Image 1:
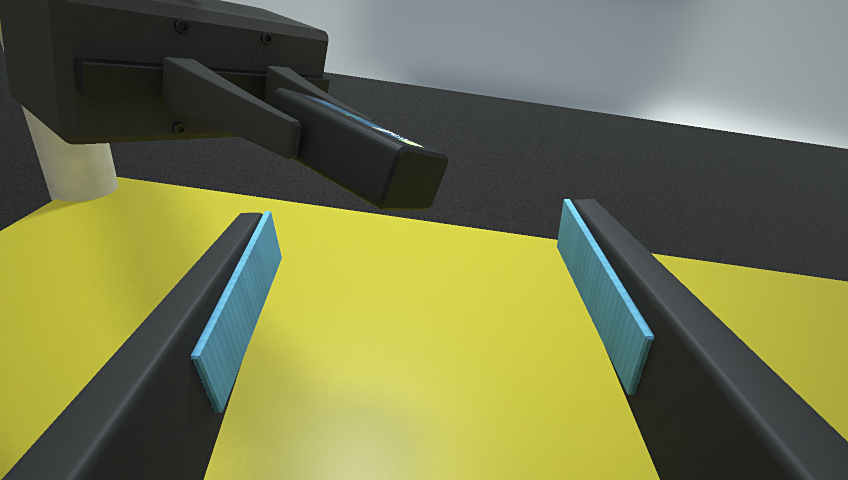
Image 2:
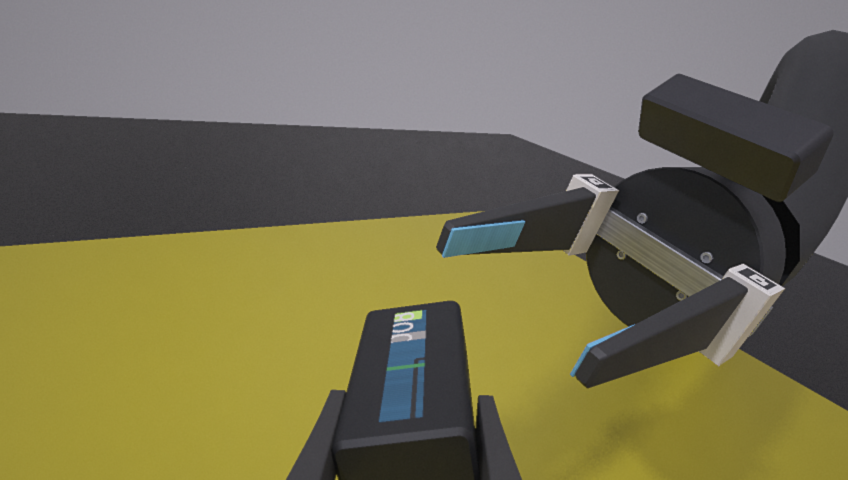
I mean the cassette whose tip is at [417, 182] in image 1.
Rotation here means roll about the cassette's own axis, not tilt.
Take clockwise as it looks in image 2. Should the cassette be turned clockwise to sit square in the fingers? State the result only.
Yes

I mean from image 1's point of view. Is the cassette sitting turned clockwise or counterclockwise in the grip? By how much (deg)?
Clockwise, 11 degrees

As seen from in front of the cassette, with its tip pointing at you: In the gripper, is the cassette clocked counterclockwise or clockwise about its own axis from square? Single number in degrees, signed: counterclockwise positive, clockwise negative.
-11
